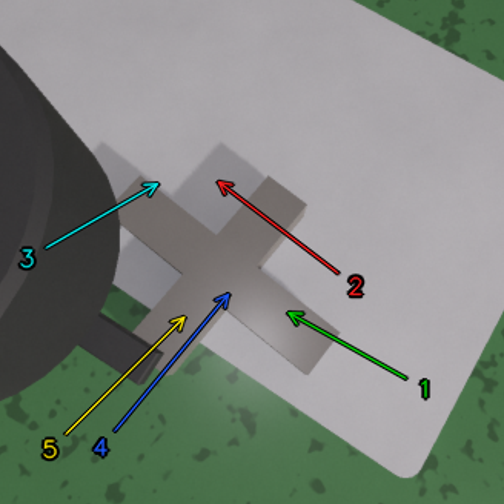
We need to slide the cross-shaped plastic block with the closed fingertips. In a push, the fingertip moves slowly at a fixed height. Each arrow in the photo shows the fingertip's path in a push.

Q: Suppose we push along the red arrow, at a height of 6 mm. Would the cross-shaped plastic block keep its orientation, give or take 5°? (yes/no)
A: no

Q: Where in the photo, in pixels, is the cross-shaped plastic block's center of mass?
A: [221, 273]

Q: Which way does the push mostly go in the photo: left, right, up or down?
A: left
